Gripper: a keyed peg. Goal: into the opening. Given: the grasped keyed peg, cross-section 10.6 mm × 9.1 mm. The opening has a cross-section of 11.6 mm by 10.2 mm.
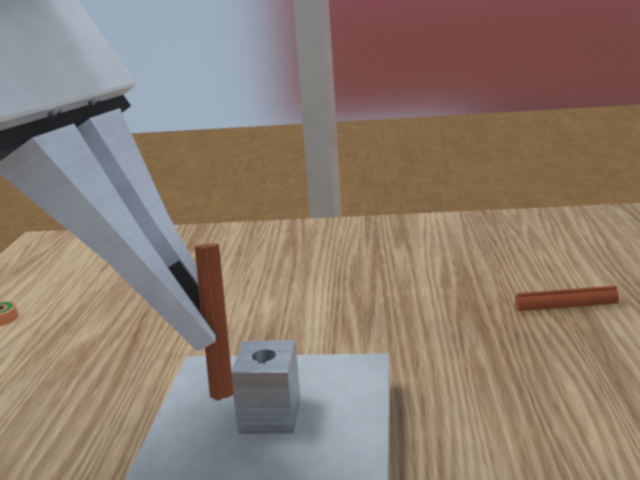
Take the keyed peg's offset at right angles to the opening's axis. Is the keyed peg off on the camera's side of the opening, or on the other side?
the camera's side

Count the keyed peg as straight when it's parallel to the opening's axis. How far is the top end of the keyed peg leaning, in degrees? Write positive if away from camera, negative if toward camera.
+12.2°

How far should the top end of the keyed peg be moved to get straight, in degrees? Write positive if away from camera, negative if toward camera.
-12.2°

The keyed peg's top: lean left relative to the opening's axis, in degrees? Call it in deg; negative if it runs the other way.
-1.3

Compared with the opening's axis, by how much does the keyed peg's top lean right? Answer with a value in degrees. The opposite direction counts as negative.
1.3

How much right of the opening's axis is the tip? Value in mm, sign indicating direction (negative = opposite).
-18.3

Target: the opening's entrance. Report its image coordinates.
(264, 355)

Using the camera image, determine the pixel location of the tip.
(221, 394)

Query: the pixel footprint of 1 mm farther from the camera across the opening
1.2

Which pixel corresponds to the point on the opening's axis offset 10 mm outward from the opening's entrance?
(261, 334)

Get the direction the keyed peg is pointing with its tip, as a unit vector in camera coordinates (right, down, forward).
[0.08, 0.99, 0.15]

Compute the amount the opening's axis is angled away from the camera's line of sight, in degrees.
60.9

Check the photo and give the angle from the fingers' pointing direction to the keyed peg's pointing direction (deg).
29.6

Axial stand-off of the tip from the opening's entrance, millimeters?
1.3 mm

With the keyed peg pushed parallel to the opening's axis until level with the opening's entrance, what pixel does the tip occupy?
(222, 397)

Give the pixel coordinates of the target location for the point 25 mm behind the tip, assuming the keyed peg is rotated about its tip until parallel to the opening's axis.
(214, 335)
